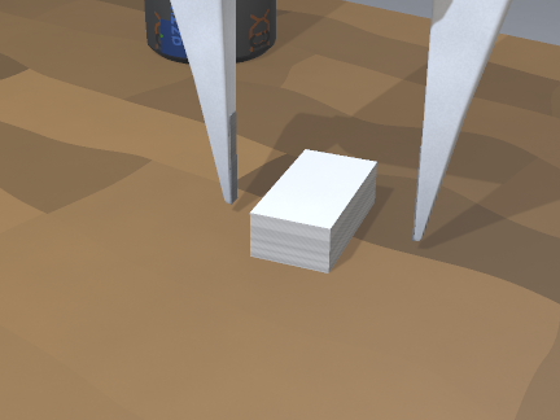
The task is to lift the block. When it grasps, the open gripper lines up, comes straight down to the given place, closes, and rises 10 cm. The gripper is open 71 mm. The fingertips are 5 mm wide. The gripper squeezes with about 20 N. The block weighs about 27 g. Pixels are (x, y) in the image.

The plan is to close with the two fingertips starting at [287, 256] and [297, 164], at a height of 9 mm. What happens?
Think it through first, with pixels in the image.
Way in: clear.
The fingers overlap it by 9 mm from their tips.
They meet a corner or a slope.
That's too steep for friction to hold.
Answer: It slips out as the fingers close.
